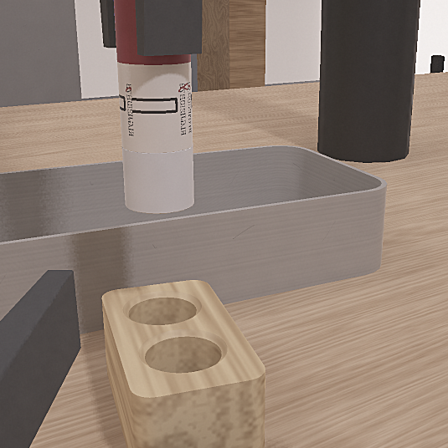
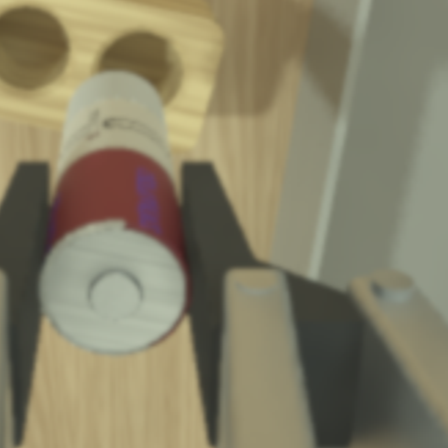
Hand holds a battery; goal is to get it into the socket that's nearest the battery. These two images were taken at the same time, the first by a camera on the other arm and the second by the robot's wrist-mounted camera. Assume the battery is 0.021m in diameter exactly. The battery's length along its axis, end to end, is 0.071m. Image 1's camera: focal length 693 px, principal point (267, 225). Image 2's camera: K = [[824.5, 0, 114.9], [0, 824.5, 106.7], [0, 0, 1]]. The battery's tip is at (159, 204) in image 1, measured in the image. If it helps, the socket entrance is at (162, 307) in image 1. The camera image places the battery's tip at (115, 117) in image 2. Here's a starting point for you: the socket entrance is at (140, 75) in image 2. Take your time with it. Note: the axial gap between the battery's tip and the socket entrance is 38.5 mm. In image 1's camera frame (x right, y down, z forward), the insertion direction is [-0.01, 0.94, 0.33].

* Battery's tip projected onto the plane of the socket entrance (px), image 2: (115, 66)
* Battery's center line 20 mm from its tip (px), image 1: (157, 140)
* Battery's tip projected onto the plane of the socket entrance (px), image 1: (164, 316)
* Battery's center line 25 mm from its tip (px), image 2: (115, 162)
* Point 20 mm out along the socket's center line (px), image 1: (160, 251)
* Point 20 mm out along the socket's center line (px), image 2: (143, 100)
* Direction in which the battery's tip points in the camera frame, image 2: [0.00, -0.33, 0.94]
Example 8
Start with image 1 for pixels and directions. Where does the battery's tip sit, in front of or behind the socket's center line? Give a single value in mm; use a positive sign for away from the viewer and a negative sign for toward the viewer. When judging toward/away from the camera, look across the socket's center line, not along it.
-7.0
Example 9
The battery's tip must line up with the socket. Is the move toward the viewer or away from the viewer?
Away
